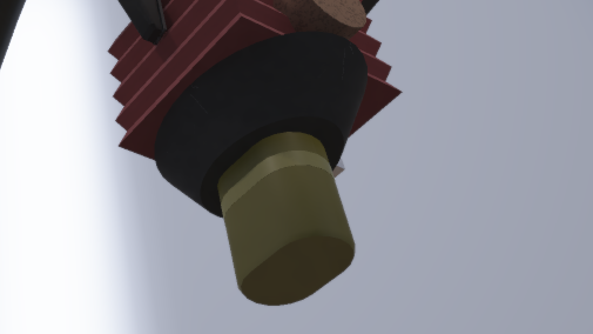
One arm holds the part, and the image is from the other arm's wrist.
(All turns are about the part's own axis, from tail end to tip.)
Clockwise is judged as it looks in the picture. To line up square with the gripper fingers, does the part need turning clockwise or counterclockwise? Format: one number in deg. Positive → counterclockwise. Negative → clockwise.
5.9
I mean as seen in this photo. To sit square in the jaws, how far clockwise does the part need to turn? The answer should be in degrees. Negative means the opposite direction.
-5.9
